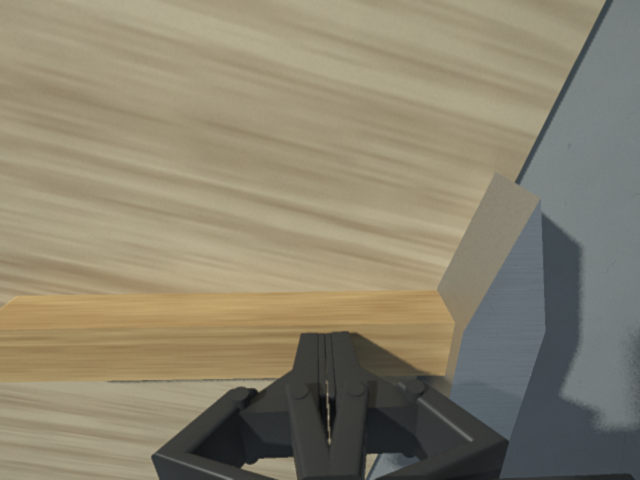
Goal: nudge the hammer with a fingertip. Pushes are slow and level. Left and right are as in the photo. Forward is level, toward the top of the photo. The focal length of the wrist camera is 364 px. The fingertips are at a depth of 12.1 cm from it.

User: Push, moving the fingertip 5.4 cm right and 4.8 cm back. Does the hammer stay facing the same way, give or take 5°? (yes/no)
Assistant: no

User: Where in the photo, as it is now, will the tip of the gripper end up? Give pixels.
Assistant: [462, 446]

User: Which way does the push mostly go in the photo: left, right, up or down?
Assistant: right

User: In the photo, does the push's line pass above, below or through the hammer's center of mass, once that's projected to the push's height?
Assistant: Below it

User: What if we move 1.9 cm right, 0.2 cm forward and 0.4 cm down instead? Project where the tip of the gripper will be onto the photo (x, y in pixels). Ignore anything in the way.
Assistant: [382, 340]

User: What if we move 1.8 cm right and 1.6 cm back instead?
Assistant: [375, 386]

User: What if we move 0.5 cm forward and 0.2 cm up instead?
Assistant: [325, 344]

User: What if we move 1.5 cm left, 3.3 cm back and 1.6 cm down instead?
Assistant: [287, 388]
